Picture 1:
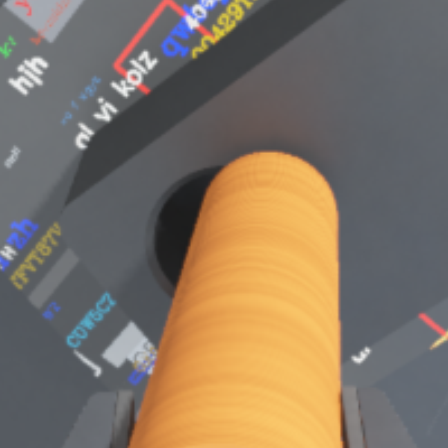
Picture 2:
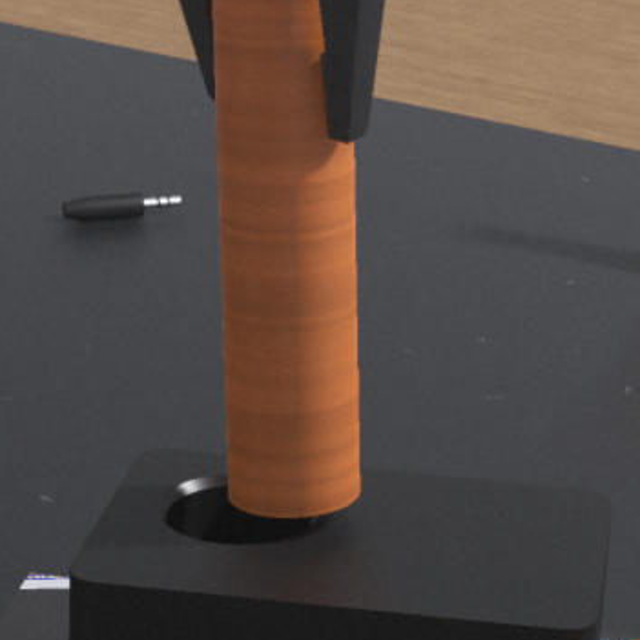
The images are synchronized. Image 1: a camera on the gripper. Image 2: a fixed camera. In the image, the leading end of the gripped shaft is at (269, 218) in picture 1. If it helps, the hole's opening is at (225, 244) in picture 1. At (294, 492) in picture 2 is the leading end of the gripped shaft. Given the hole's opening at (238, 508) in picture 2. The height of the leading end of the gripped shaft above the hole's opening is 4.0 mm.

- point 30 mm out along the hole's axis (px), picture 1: (226, 310)
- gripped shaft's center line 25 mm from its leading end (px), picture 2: (291, 364)
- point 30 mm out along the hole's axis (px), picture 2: (244, 358)
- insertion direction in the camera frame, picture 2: [-0.08, 0.95, 0.30]
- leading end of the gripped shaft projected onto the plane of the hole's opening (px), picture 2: (293, 512)
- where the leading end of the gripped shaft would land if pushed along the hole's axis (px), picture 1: (268, 210)
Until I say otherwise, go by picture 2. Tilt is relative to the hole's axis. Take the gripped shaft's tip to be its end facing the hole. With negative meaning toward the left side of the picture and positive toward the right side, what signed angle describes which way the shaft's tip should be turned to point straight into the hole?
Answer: -4°
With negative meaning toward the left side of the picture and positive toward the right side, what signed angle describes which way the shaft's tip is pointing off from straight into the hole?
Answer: +4°
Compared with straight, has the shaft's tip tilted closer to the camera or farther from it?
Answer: Closer to the camera.
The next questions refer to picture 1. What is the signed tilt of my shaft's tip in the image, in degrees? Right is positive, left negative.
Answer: 5°
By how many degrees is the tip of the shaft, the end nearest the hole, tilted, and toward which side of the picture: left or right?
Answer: 5° to the right
